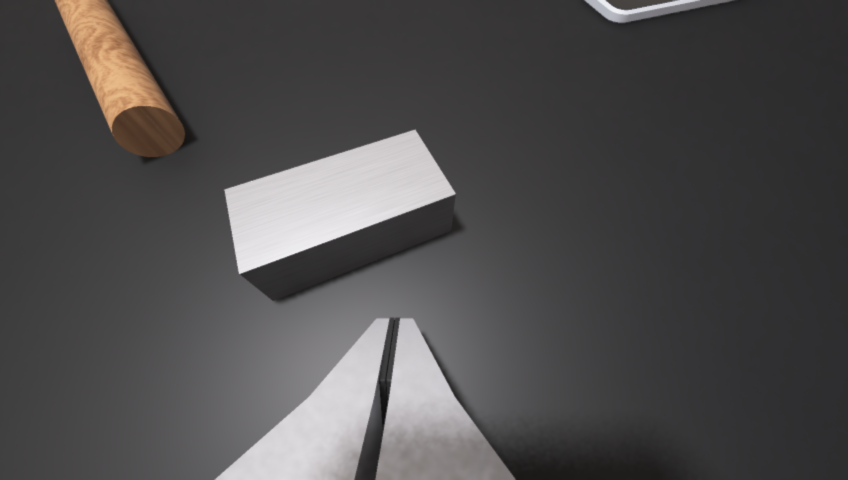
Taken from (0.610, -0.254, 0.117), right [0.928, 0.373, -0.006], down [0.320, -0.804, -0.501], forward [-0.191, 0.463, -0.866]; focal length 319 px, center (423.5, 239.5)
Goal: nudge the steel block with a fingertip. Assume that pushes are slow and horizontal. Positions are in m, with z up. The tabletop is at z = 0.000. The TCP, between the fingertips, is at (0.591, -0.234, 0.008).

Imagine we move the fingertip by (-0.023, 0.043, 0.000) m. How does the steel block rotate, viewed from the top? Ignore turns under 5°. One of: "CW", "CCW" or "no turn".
CCW
